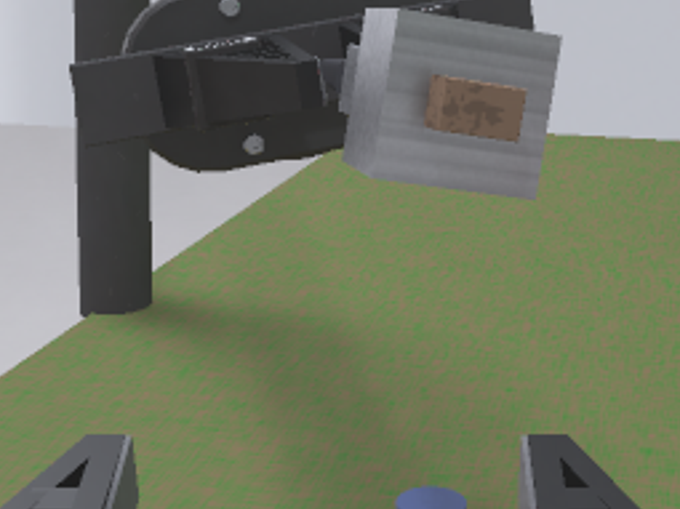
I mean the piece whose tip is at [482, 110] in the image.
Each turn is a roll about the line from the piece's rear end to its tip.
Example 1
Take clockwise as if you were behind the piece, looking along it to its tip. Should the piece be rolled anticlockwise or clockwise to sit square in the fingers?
clockwise
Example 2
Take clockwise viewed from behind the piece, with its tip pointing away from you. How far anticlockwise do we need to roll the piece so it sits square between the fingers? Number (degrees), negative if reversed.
-18.7
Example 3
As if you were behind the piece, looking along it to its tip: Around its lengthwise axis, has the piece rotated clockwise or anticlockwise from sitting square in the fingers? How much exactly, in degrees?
anticlockwise, 18.7°
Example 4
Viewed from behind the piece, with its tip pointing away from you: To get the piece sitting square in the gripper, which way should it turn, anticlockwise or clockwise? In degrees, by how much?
clockwise, 18.7°
